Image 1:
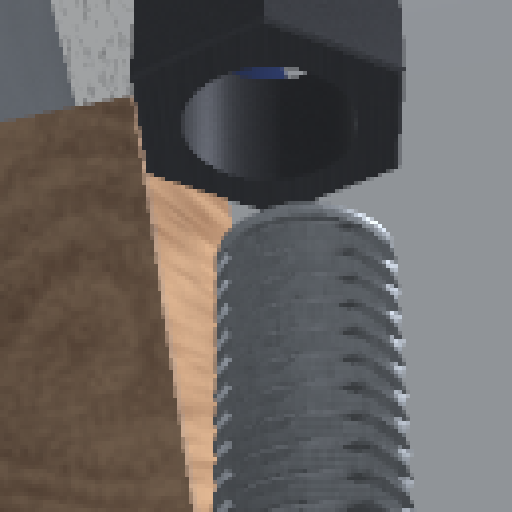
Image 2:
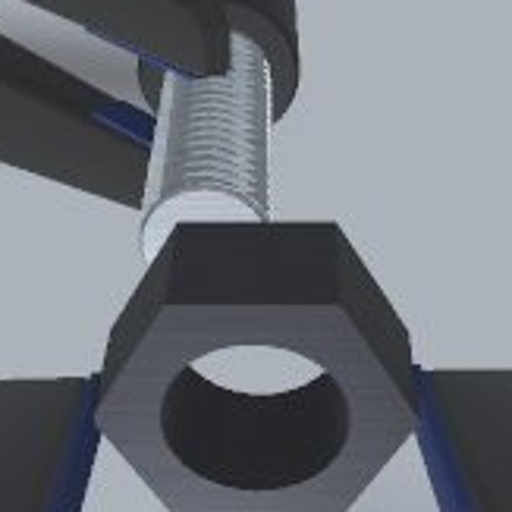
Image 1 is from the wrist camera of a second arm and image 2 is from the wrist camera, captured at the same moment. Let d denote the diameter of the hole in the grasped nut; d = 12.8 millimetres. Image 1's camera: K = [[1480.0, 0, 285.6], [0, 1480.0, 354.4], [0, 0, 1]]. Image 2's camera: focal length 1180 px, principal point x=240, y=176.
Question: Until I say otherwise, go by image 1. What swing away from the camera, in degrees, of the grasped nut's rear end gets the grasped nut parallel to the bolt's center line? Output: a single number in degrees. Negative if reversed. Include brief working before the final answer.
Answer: Leading end at x=269, y=126
10 mm back along its center line: x=269, y=24
If it were straight, that would be at x=268, y=27
The difference has a component of 2.3 px closer to the camera
At about 9.46 px/mm, that's 2.3 / 9.46 = 0.2 mm
Its rear end leans asin(0.2 / 10) = 1° that way, so its leading end points farther from the camera
So: 1

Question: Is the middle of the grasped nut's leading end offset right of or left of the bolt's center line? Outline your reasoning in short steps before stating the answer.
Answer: Leading end at x=269, y=126, bolt at x=305, y=254
Gap along the axis ≈ 15.1 mm
Pushed straight on, it lands at x=272, y=296
Its miss has a component of 34.2 px left
Scale that way ≈ 15.12 px/mm
Offset = 34.2 / 15.12 = 2.3 mm
So: left

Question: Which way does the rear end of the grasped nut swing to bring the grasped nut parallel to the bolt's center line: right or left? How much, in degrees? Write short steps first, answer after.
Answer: Leading end at x=269, y=126
10 mm back along its center line: x=269, y=24
If it were straight, that would be at x=268, y=27
The difference has a component of 1.1 px right
At about 13.07 px/mm, that's 1.1 / 13.07 = 0.1 mm
Its rear end leans asin(0.1 / 10) = 1° that way, so its leading end points left
So: left, 1°

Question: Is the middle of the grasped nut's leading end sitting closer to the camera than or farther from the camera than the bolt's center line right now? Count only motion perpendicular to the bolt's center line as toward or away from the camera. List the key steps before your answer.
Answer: Image 1: leading end at x=269, y=126, bolt at x=305, y=254
Image 2: leading end at x=258, y=327, bolt at x=205, y=244
Let g be the gap along the axis, d the offset away from image 1's camera, and s the offset to the right in image 1
s ≈ -2.3 mm
In image 1 it looks 9.4 mm out along the axis: 0.81 g - 0.59 d - 0.01 s = 9.4
In image 2 it looks 4.5 mm across the axis (right is positive): 0.99 d + 0.12 s = 4.5
Solving: g = 15.1 mm, d = 4.8 mm
So: farther

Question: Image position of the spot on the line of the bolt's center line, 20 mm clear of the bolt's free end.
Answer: x=299, y=29

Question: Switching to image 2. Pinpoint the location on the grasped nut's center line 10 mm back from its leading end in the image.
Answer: x=254, y=418

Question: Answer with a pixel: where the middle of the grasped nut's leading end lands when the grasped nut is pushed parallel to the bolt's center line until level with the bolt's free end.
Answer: x=259, y=221
